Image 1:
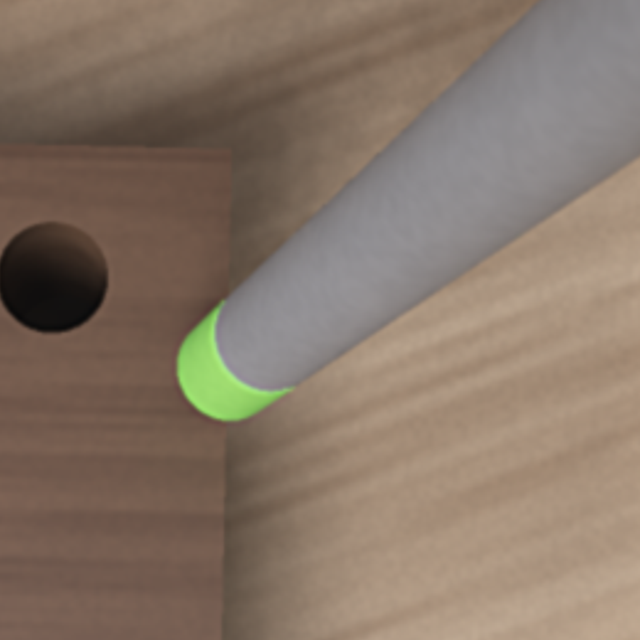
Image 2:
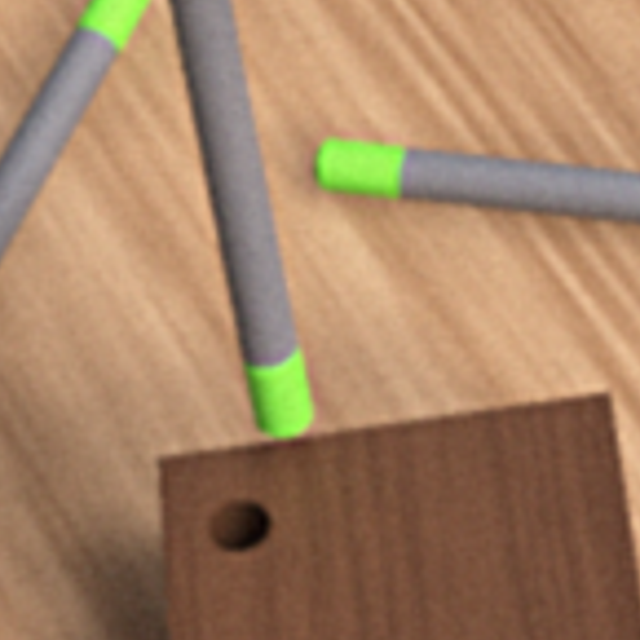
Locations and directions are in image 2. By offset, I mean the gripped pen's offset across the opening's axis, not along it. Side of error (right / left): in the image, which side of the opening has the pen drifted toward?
Right

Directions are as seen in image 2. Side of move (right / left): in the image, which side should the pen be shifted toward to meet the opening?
Left

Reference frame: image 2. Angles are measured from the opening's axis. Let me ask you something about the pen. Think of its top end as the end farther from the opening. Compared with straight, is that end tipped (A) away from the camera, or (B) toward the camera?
A

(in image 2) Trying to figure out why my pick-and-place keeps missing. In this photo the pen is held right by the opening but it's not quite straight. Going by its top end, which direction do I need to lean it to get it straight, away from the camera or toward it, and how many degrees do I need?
Toward the camera, 10°

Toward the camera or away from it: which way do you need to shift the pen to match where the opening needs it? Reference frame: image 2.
Toward

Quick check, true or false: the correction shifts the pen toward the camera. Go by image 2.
True

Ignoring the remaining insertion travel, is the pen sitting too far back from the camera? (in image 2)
Yes.
